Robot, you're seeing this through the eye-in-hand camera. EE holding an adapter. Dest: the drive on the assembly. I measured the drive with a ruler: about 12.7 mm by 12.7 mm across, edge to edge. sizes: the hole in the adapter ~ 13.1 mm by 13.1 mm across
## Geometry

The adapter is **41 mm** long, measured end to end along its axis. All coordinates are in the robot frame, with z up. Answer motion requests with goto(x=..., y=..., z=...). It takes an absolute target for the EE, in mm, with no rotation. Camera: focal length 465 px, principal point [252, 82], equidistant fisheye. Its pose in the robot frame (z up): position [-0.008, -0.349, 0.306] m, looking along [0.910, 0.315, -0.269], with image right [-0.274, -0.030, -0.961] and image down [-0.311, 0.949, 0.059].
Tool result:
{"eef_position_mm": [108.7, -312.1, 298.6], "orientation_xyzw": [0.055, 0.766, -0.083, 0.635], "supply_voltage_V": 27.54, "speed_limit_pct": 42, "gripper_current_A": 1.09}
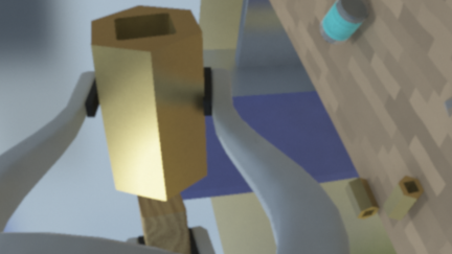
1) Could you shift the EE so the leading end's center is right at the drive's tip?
goto(x=112.1, y=-298.4, z=298.3)

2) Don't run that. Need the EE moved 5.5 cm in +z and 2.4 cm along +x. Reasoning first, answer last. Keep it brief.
Now at [108.7, -312.1, 298.6]
Move by [24.0, 0.0, 55.0]
x: 108.7 + 24.0 = 132.7
y: -312.1 + 0.0 = -312.1
z: 298.6 + 55.0 = 353.6
=> goto(x=132.7, y=-312.1, z=353.6)
